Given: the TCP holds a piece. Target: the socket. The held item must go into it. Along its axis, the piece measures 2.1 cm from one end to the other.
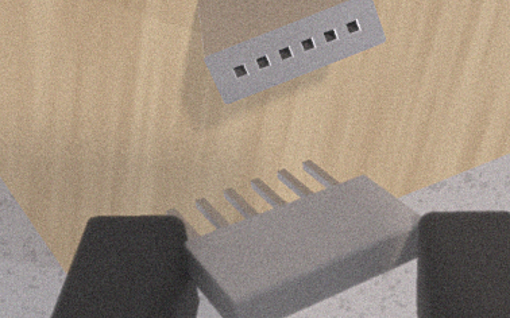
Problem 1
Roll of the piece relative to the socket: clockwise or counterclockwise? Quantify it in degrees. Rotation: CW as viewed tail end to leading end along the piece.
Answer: Clockwise, 15°
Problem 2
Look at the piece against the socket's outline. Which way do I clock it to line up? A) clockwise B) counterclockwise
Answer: B
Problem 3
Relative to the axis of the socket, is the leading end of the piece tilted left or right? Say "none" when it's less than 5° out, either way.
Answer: Left
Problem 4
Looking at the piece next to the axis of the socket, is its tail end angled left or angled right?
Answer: Right
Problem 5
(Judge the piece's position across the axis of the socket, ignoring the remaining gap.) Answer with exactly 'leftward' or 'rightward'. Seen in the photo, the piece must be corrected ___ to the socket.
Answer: rightward
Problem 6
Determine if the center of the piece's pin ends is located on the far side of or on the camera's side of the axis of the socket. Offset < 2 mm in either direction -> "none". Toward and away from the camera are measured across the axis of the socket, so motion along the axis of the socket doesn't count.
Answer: Far side
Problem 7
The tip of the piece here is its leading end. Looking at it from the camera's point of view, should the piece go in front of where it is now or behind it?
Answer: front
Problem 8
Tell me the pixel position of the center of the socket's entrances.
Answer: (296, 49)
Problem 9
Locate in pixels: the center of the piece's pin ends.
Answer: (241, 187)
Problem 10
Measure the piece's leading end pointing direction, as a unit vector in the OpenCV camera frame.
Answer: [-0.56, -0.41, 0.72]
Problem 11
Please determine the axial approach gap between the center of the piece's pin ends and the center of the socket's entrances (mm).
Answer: 29 mm
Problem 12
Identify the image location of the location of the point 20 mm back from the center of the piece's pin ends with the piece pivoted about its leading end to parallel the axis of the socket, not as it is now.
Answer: (257, 289)
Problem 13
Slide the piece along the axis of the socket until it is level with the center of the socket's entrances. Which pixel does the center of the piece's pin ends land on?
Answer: (226, 89)
